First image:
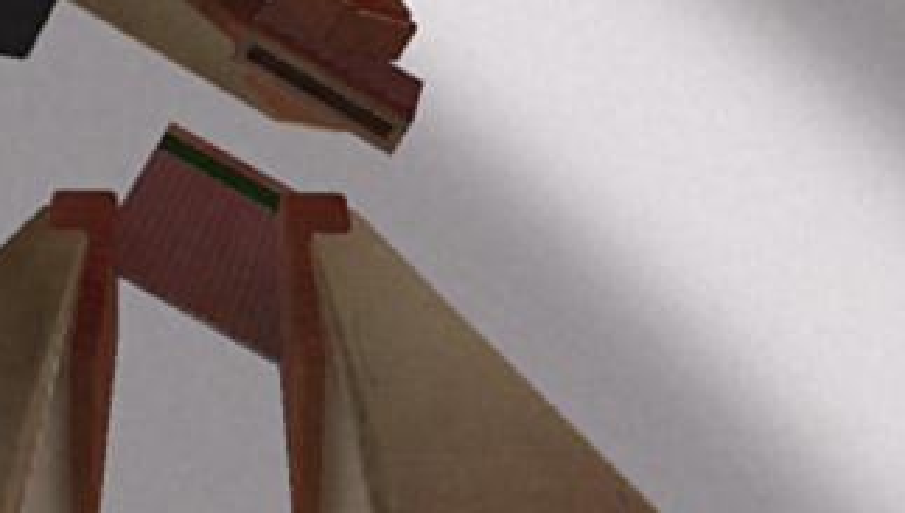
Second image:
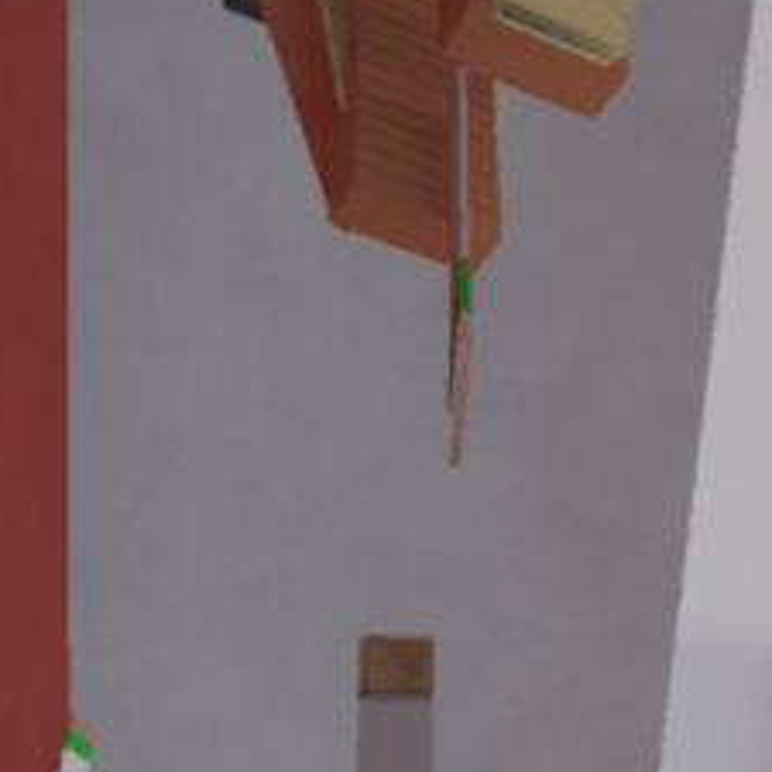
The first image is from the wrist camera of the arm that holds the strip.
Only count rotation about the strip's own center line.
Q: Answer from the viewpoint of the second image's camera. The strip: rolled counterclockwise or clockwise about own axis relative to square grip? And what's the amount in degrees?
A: counterclockwise, 27°

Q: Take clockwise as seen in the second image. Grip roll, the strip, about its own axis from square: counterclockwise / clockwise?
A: counterclockwise

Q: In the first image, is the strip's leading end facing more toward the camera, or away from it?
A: away

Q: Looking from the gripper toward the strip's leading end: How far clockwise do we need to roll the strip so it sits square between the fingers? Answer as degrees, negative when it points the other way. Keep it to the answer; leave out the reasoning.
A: -27

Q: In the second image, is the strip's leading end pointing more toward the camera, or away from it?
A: toward
